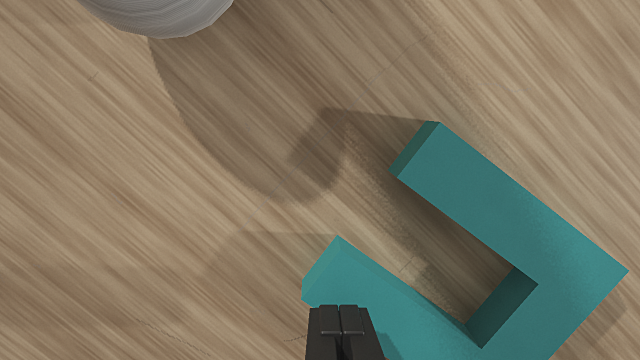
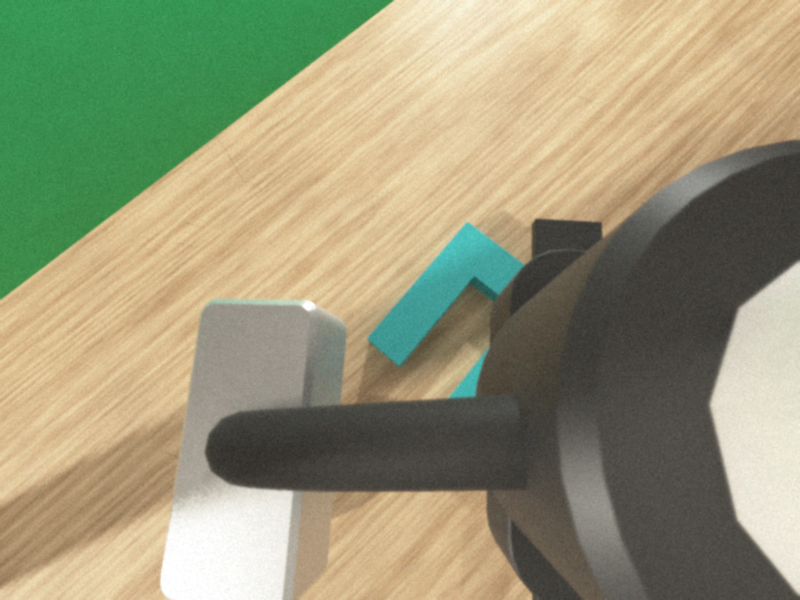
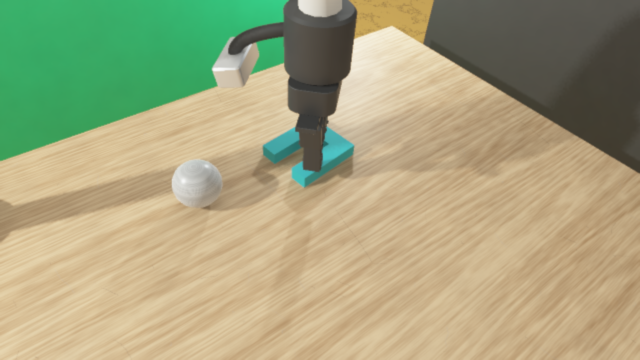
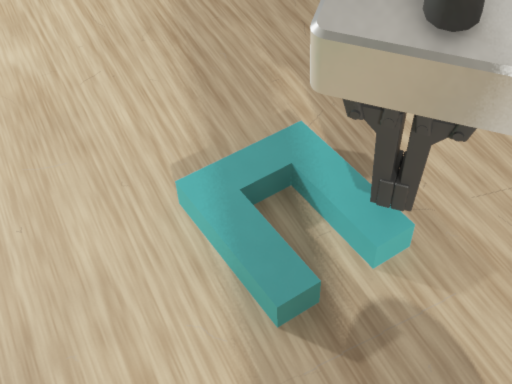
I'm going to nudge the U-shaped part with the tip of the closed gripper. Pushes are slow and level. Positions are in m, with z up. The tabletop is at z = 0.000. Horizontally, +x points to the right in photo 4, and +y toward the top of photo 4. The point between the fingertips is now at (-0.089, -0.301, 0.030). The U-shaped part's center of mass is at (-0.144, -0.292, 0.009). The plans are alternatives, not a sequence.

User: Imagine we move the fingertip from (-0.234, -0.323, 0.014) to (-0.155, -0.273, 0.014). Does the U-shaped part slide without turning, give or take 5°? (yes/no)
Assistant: no

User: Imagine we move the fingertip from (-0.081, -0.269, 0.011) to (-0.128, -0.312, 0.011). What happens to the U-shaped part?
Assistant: It slides, and turns clockwise by about 30° (seen from above).

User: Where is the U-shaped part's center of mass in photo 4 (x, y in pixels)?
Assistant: (284, 207)

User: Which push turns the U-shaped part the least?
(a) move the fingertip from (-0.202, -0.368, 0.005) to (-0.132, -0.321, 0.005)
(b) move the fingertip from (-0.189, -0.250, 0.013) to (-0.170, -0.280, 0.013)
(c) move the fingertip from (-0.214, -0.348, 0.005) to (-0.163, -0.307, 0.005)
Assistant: (c)

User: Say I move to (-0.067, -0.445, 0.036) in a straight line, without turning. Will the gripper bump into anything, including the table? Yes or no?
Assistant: Yes

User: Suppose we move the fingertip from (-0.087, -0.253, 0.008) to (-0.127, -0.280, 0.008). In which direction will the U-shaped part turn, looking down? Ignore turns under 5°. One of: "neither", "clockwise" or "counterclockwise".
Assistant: neither

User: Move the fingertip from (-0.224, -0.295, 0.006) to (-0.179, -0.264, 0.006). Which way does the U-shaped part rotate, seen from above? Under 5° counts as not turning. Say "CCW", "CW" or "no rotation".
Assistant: CW

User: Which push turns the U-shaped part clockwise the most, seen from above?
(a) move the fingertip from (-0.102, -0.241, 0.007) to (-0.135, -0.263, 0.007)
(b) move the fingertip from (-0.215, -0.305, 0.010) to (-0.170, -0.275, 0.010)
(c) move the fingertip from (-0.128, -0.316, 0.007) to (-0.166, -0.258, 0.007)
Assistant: (b)

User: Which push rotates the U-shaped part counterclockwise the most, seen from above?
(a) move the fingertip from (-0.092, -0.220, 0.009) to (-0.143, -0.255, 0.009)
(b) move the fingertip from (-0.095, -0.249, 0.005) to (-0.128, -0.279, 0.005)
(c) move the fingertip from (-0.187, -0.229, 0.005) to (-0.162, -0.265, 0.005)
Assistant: (a)

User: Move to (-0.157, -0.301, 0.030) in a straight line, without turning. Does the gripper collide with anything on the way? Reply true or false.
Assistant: false

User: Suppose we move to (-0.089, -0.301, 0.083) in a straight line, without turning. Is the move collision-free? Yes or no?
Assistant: Yes
